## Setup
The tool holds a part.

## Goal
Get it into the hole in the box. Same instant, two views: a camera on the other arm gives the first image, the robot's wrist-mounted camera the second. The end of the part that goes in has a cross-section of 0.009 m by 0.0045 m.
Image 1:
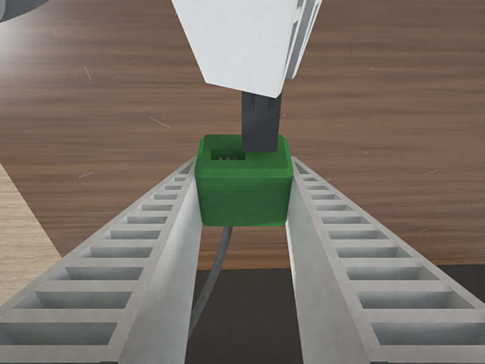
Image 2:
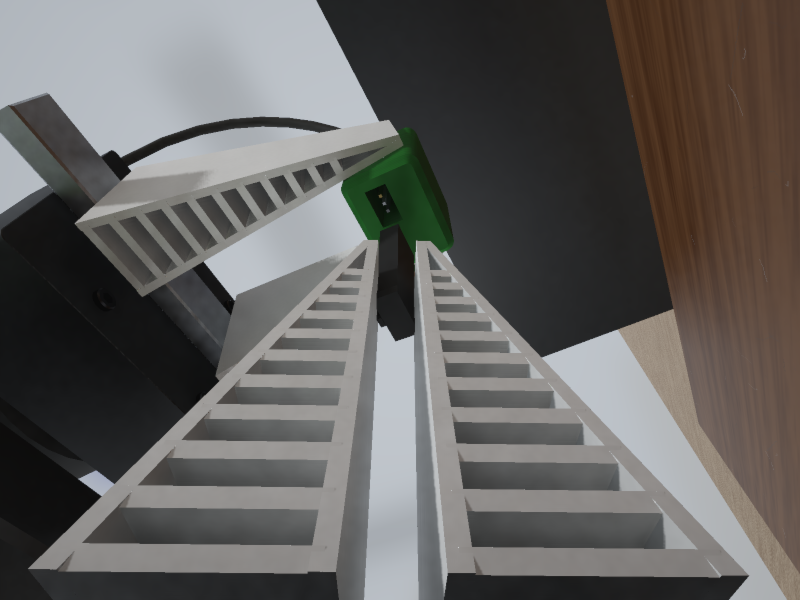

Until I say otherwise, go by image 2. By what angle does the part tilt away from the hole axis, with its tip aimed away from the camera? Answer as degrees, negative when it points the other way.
0

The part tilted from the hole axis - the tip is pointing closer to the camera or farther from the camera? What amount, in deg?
0°

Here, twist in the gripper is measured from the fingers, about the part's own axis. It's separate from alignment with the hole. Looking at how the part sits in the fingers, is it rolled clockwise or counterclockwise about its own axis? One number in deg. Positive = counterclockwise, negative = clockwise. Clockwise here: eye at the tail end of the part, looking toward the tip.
25

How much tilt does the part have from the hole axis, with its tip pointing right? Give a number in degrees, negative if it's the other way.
0

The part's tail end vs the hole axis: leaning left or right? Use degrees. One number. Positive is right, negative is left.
0

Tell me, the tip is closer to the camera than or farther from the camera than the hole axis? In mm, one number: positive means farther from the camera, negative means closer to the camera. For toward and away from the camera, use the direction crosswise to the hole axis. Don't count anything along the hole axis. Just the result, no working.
8

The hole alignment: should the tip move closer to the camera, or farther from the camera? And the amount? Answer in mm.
closer, 8 mm
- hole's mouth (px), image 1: (227, 154)
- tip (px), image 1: (259, 147)
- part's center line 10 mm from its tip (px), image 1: (260, 114)
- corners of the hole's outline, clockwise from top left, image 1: (210, 148), (245, 148), (245, 160), (209, 160)
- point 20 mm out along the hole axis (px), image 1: (224, 84)
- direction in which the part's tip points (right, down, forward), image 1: [0.00, 0.74, 0.67]
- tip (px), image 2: (397, 242)
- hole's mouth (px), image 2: (384, 206)
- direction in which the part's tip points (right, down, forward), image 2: [0.00, -0.57, 0.82]
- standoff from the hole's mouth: 3 mm
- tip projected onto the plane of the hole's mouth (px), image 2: (397, 237)
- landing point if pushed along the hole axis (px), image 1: (258, 155)

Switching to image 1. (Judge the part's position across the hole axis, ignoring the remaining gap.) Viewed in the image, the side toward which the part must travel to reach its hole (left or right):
Left
